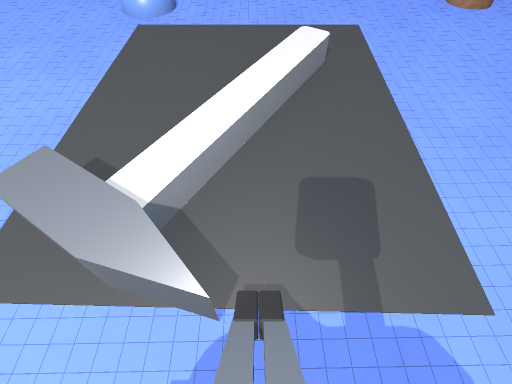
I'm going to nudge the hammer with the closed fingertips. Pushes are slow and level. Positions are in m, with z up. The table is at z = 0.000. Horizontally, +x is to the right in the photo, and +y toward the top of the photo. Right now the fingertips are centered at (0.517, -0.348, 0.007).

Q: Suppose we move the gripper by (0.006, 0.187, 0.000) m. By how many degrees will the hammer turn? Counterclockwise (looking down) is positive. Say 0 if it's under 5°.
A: 13

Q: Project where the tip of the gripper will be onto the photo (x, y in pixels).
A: (264, 71)

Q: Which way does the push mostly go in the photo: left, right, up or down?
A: up

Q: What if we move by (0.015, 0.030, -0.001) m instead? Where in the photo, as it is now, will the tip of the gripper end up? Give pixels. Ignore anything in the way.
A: (289, 238)
